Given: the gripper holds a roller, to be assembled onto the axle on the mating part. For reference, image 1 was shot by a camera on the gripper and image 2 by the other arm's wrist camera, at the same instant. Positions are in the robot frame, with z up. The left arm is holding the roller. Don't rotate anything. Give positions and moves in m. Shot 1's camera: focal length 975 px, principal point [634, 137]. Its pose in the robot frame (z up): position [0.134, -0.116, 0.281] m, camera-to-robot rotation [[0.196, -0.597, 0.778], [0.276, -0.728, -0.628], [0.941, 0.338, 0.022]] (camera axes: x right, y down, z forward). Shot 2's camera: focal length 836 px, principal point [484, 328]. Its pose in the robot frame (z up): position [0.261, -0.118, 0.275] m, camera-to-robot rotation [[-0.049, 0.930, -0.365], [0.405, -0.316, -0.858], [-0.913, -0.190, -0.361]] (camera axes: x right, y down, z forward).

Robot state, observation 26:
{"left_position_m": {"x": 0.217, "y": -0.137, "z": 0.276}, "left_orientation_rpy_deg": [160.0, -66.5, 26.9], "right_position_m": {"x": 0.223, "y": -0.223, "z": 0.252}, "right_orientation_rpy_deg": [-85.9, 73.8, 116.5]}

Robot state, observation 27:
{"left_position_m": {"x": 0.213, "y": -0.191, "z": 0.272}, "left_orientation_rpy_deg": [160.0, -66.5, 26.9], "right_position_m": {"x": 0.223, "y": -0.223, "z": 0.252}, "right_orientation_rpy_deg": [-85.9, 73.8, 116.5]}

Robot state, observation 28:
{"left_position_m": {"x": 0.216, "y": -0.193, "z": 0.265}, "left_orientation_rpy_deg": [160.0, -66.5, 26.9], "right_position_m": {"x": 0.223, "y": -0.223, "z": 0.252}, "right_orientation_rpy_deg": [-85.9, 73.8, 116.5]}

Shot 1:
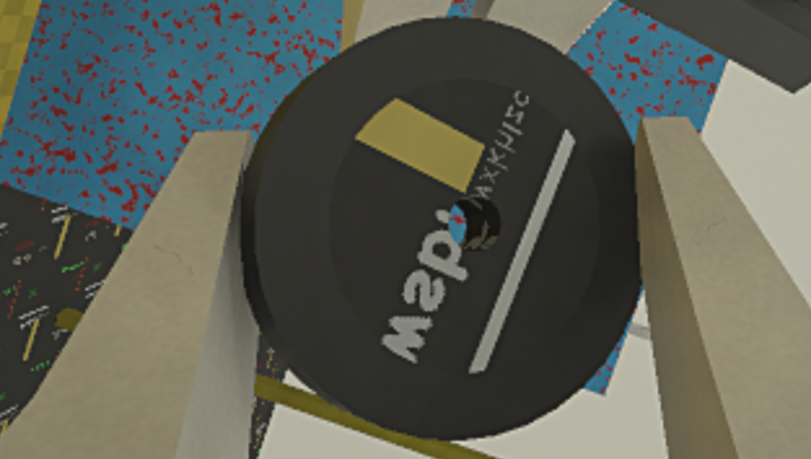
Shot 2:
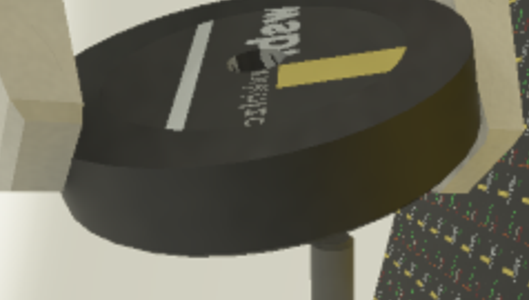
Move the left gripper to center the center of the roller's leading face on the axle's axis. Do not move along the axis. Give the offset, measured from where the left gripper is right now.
{"x": -0.003, "y": 0.000, "z": -0.006}
